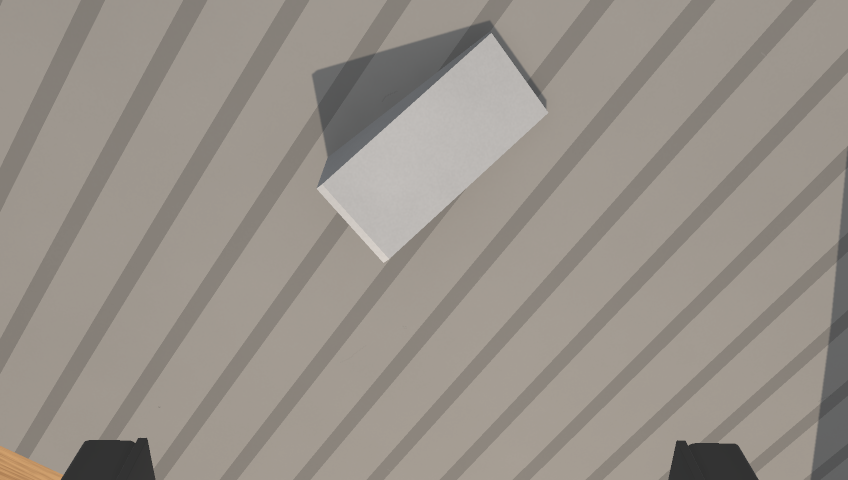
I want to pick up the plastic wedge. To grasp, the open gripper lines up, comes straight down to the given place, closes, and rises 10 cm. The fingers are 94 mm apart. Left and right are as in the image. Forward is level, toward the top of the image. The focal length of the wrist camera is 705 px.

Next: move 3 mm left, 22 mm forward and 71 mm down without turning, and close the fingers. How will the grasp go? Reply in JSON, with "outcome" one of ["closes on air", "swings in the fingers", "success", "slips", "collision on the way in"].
{"outcome": "closes on air"}

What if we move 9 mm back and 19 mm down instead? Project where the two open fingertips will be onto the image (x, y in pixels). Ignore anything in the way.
(192, 441) and (632, 443)

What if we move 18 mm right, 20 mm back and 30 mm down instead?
(288, 448) and (689, 450)

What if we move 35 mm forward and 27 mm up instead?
(37, 422) and (777, 426)

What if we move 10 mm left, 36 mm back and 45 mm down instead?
(195, 456) and (553, 457)

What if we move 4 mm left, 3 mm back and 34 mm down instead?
(188, 376) and (599, 378)
